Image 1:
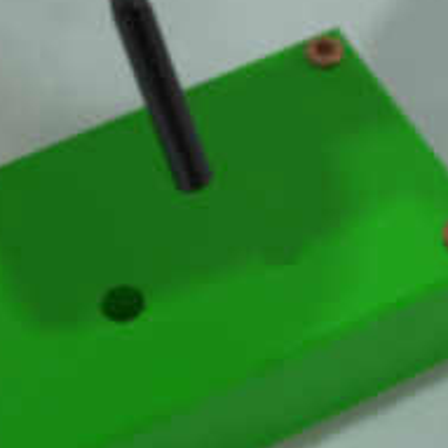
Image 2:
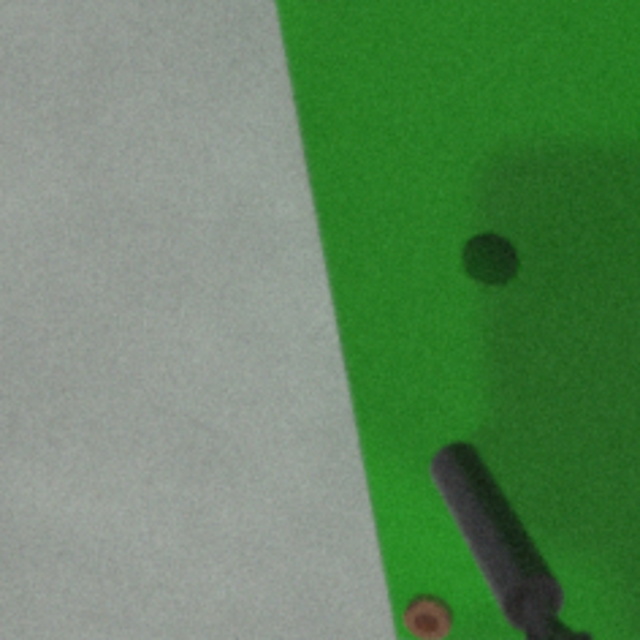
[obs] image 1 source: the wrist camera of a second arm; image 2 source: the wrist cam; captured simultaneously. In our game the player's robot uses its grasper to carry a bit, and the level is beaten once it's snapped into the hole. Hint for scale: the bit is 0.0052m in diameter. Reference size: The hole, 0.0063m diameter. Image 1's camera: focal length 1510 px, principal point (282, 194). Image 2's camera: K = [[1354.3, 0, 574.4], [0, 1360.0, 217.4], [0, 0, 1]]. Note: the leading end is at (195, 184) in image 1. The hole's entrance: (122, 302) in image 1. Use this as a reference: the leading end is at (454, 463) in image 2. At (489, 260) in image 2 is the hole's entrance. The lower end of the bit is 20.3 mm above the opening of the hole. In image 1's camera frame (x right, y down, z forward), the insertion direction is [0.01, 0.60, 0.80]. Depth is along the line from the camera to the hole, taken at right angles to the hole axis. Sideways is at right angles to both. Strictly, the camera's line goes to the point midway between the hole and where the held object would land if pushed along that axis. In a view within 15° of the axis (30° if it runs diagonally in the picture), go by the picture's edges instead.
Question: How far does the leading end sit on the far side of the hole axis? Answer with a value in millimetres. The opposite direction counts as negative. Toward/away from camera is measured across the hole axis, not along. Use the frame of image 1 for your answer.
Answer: 3.3
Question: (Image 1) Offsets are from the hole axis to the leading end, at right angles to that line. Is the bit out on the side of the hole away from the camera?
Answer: Yes
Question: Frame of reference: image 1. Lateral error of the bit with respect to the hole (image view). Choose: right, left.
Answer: Right
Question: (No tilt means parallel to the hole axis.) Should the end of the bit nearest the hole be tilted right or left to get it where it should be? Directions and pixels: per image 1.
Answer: left
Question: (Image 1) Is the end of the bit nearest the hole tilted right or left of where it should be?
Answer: right
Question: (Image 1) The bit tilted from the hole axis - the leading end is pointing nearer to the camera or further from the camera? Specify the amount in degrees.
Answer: nearer, 27 degrees
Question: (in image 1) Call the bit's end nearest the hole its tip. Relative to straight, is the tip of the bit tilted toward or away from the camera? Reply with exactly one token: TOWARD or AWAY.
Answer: TOWARD
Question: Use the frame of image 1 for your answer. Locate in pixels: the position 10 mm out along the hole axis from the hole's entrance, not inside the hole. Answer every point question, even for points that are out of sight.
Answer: (115, 262)
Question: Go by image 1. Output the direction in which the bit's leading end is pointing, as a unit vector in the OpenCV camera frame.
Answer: [0.28, 0.84, 0.45]
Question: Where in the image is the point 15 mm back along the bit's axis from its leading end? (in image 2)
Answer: (498, 539)
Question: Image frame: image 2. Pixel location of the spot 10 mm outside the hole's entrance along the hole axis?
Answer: (469, 302)
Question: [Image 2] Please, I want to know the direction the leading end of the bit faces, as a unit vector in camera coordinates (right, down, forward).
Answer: [-0.34, -0.29, 0.90]
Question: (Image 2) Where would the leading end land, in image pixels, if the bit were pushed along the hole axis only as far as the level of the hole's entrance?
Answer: (496, 361)
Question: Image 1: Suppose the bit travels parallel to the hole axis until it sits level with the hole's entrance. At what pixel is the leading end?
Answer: (204, 271)
